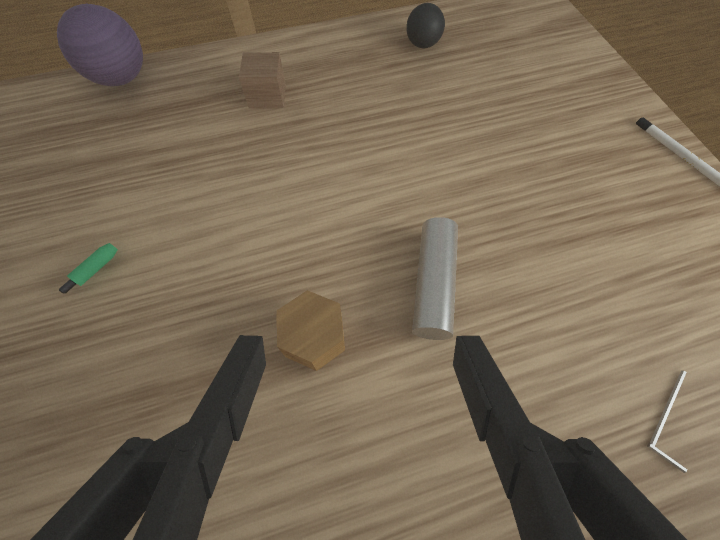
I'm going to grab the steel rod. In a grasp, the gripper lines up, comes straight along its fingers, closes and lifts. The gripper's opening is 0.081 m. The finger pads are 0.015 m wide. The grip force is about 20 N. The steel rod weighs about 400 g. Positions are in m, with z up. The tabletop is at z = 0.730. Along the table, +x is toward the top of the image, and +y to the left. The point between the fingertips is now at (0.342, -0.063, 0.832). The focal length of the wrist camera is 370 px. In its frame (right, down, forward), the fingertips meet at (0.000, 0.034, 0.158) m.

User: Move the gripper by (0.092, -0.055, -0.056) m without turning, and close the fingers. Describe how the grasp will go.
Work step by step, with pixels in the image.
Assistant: Open fingertips: (381, 233) and (501, 234)
Their height above the table: 0.046 m
Way in: clear.
Between the pads: nothing. They close 0.017 m to the side of it.
Answer: The fingers miss it, and close on air.

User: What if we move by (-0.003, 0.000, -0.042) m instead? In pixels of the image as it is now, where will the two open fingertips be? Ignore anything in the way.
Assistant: (282, 375) and (436, 375)

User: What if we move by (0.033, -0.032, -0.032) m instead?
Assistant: (344, 303) and (493, 303)
